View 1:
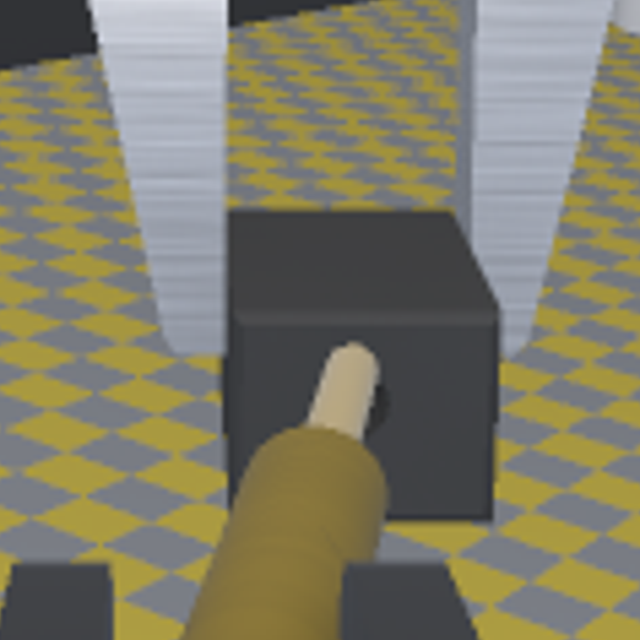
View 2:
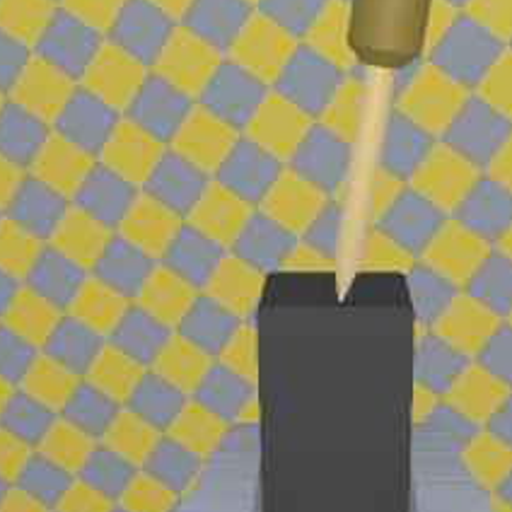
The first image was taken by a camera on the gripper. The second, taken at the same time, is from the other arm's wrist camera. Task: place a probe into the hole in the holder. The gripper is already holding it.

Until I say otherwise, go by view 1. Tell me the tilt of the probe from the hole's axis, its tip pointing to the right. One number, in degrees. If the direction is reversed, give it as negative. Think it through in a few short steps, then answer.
Tip at (358, 348)
50 mm back along its center line: (277, 618)
If it were straight, that would be at (431, 618)
The difference has a component of 148.6 px to the left
At about 19.19 px/mm, that's 148.6 / 19.19 = 7.7 mm
Its back end leans asin(7.7 / 50) = 9° that way, so its tip points to the right
So: 9
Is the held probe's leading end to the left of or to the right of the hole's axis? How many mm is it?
1.6 mm right
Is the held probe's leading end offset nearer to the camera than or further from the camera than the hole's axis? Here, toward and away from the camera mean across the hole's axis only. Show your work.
View 1: tip at (358, 348), hole at (350, 405)
View 2: tip at (340, 300), hole at (344, 291)
Let g be the gap along the axis, d the offset away from view 1's camera, and s the offset to the right in view 1
s ≈ 1.6 mm
In view 1 it looks -3.8 mm out along the axis: 0.31 g + 0.95 d - 0.01 s = -3.8
In view 2 it looks -1.2 mm out along the axis: 0.95 g + 0.3 d - 0.08 s = -1.2
Solving: g = 0.1 mm, d = -4.0 mm
So: Nearer
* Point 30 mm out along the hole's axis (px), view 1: (386, 555)
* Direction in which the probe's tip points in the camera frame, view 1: [0.16, -0.32, 0.93]
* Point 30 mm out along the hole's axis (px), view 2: (344, 52)
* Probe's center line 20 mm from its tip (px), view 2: (367, 142)
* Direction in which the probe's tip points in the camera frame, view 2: [-0.16, 0.94, 0.31]
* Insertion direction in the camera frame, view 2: [0.00, 0.95, 0.32]
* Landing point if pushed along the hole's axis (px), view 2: (340, 302)
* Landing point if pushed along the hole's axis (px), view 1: (358, 347)
